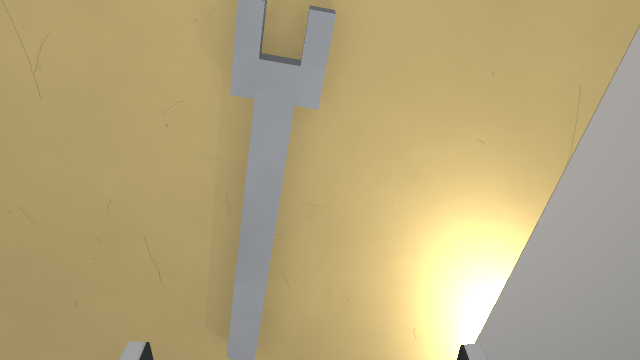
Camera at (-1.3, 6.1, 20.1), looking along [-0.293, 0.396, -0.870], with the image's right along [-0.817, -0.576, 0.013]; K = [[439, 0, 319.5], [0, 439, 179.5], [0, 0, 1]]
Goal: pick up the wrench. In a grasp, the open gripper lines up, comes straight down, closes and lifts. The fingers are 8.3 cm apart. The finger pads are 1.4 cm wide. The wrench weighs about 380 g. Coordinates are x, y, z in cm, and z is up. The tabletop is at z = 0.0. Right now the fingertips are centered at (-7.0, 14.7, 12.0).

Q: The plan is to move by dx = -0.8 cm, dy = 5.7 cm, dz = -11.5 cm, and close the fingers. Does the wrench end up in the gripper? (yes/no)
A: yes
